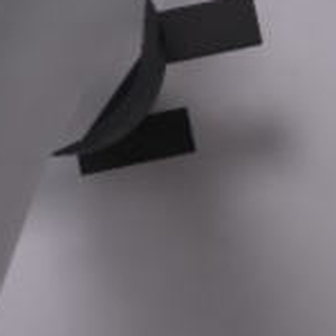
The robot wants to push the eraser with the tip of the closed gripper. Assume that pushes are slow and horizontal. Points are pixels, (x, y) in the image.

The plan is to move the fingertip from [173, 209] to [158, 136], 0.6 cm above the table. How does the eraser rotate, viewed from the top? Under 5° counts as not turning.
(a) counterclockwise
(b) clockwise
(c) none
a
